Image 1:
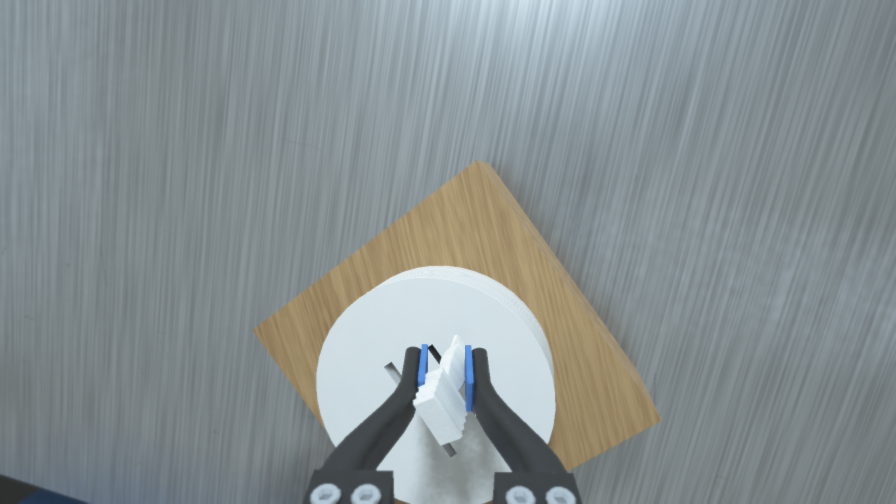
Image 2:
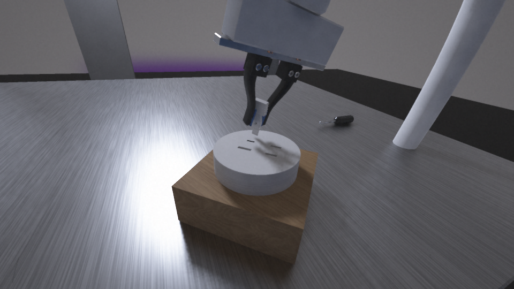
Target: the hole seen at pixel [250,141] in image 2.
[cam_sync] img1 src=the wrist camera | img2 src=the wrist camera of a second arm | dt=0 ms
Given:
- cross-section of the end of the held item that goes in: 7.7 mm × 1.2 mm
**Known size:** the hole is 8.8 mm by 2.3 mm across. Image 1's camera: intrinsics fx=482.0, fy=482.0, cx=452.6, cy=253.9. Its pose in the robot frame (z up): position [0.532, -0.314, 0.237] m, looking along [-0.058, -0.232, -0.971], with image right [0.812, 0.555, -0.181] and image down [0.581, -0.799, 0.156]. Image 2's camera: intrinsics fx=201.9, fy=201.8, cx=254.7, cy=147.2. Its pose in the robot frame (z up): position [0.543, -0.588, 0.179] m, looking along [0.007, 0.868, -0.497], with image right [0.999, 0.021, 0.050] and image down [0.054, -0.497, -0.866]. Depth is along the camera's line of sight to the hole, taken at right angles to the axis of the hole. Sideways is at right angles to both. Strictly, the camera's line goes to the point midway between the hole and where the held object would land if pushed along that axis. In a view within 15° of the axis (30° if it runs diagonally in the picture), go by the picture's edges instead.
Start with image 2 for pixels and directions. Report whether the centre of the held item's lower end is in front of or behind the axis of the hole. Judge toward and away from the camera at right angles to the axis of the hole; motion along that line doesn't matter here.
behind

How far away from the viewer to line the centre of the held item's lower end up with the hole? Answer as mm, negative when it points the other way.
-10.9

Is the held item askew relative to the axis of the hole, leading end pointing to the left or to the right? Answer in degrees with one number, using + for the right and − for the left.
-6

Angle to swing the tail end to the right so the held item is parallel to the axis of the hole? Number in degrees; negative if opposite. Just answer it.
-6

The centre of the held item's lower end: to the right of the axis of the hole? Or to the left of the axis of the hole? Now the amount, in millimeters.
right, 4.4 mm

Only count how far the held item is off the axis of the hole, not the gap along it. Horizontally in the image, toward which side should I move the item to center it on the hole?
The left.

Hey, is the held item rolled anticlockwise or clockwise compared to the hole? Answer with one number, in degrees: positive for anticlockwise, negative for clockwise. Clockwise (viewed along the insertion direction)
-8

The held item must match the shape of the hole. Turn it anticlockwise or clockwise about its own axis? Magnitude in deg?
anticlockwise, 8°

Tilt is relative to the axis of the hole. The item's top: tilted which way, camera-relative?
Toward the camera.

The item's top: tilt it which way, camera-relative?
Away from the camera.

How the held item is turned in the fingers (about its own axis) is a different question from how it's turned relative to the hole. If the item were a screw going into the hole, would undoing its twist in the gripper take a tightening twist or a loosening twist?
It would take a tightening twist of 32 degrees.

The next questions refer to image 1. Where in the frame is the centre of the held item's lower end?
[461, 343]

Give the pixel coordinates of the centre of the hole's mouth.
[436, 355]

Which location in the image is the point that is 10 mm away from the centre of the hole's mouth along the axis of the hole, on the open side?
[430, 366]

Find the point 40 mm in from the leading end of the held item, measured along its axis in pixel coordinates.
[438, 415]

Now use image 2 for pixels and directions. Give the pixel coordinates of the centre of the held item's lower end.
[254, 134]

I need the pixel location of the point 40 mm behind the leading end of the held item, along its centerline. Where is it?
[260, 103]

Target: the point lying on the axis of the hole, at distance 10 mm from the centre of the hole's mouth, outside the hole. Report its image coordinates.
[251, 133]

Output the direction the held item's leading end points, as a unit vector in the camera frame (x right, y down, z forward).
[-0.15, 0.77, 0.61]

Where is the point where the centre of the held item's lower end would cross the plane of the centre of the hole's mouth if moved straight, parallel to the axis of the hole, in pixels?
[254, 137]

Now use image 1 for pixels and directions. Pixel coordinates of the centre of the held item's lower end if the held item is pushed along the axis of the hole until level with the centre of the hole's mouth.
[462, 340]

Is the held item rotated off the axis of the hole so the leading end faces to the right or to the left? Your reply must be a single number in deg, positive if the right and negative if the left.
-5
